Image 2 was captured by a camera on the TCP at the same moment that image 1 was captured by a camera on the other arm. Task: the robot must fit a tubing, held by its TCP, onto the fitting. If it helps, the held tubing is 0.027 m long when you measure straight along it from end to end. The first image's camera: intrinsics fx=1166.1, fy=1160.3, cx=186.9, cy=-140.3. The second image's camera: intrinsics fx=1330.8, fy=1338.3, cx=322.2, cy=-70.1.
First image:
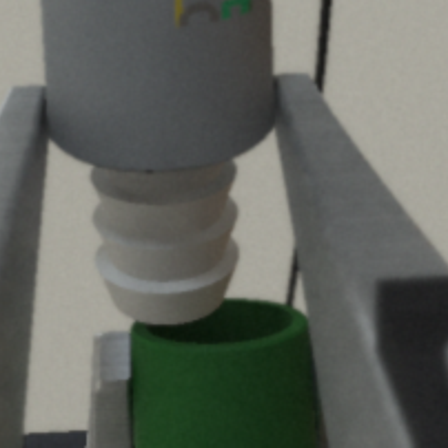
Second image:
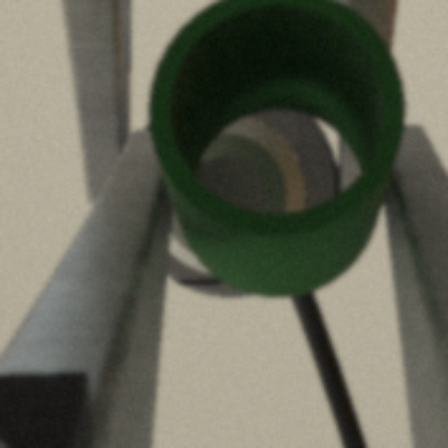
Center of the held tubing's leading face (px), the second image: [278, 193]
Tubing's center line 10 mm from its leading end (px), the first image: [224, 422]
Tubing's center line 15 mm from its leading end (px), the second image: [278, 149]
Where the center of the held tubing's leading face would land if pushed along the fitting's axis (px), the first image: [218, 293]
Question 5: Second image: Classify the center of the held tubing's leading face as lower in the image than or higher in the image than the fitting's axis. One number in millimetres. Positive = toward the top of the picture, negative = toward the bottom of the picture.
0.5
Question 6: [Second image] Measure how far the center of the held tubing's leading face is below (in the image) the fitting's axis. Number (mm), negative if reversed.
-0.5
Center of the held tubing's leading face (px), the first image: [219, 321]
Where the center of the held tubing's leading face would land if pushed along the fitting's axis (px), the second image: [279, 191]
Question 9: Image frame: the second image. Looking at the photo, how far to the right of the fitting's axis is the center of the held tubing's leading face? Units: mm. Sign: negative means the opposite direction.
5.0
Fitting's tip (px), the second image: [224, 197]
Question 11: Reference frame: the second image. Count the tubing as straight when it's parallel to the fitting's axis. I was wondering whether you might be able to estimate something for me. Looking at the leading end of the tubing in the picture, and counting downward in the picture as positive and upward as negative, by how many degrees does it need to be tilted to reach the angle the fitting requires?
-16°
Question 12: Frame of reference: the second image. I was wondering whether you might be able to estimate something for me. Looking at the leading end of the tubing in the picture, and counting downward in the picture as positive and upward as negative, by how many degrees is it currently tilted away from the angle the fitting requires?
+16°
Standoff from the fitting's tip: 3.2 mm
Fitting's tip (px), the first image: [168, 293]
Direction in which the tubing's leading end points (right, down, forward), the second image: [-0.03, 0.41, 0.91]
